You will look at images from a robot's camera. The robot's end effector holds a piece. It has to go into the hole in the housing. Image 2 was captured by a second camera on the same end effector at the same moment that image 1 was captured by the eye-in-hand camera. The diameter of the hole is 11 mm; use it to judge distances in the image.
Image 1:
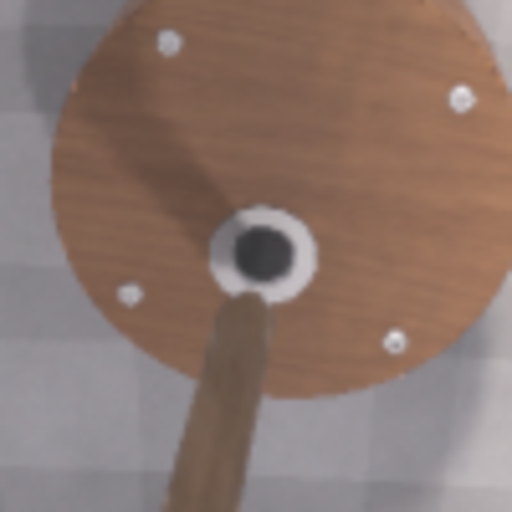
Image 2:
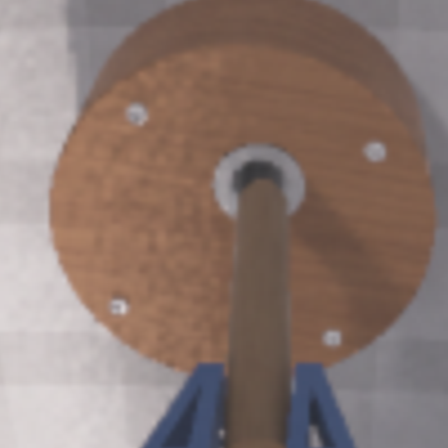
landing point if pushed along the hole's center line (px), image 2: (266, 167)
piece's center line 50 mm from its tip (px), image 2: (259, 337)
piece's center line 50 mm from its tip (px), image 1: (212, 461)

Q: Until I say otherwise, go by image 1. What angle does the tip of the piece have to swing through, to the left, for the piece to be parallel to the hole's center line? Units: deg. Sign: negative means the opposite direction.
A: 3

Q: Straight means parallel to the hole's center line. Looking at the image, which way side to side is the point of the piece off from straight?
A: Right
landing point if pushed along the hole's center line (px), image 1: (253, 278)
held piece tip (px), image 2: (263, 190)

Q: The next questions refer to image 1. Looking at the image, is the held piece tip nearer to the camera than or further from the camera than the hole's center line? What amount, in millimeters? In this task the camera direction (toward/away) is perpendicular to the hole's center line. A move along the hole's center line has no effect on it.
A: further, 4.5 mm

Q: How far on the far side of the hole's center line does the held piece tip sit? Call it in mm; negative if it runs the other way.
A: 4.5
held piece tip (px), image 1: (249, 304)
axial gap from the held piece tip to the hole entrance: 10.5 mm
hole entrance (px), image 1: (262, 256)
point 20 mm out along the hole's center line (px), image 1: (256, 306)
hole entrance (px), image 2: (258, 185)
